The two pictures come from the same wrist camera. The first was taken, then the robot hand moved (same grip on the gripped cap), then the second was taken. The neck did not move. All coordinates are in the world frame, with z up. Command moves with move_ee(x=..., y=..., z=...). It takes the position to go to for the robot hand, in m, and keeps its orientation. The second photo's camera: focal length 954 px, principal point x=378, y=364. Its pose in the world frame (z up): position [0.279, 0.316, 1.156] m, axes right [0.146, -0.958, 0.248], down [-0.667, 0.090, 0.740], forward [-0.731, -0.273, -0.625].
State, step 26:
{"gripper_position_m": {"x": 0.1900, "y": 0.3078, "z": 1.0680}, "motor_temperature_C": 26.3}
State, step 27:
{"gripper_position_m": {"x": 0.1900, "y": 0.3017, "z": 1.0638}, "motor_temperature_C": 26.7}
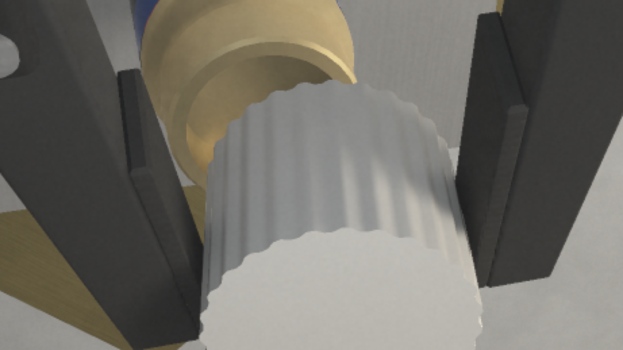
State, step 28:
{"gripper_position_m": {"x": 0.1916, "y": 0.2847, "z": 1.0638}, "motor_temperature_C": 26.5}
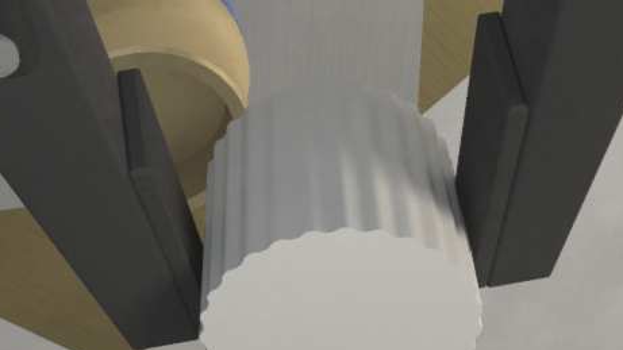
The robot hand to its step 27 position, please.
move_ee(x=0.1900, y=0.3017, z=1.0638)
